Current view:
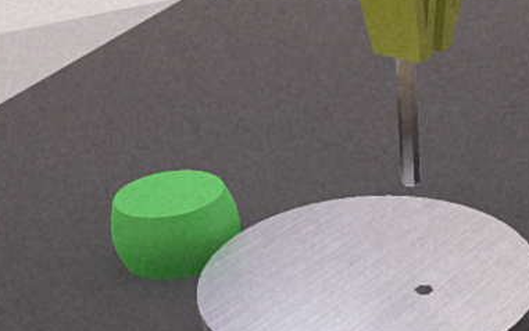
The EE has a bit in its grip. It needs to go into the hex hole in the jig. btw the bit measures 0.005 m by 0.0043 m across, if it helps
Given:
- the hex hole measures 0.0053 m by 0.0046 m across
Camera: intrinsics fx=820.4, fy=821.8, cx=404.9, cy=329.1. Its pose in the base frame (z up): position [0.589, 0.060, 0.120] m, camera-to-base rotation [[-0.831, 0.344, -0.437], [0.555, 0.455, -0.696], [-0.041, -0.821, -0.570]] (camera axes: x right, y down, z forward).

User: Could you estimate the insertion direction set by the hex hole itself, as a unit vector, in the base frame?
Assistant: [0.00, 0.00, -1.00]

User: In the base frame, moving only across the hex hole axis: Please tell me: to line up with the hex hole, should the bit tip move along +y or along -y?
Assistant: +y

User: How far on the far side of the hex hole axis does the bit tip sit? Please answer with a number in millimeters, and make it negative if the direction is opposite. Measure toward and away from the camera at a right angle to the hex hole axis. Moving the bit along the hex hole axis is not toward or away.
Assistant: 22.4

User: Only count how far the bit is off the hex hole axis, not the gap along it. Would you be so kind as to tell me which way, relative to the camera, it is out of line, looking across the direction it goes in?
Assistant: Away from the camera

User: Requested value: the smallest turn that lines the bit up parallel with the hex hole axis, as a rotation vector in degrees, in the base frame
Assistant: [0, 0, 0]

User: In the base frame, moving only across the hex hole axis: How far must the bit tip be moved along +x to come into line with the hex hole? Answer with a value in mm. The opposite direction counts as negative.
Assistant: 10.2

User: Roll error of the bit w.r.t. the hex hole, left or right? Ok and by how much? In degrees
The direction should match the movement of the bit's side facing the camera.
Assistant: Can't tell exactly from this view: somewhere between 13° left and 18° right. I'd look again from closer, or from another side.

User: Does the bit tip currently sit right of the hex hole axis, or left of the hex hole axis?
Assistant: Left

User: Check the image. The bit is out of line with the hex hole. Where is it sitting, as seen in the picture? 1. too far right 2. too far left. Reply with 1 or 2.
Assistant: 2
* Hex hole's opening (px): (424, 289)
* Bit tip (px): (410, 183)
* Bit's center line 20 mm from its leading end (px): (407, 109)
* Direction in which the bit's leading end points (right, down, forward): [0.04, 0.82, 0.57]
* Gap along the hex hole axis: 19.3 mm
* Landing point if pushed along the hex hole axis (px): (413, 247)
